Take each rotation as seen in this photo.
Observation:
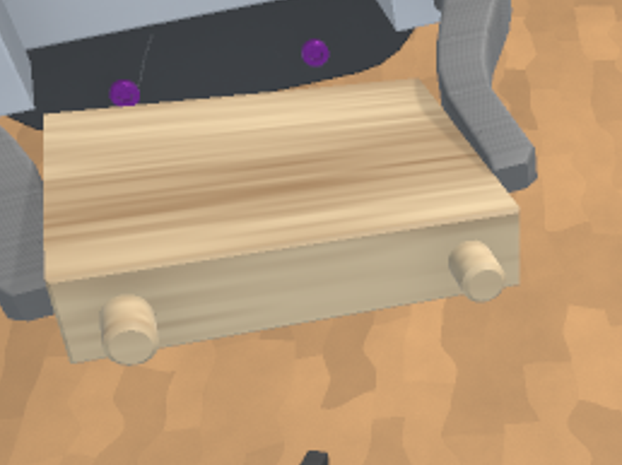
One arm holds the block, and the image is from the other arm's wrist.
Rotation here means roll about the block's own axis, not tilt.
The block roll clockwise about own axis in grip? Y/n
Yes
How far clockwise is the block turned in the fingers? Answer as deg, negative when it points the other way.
7
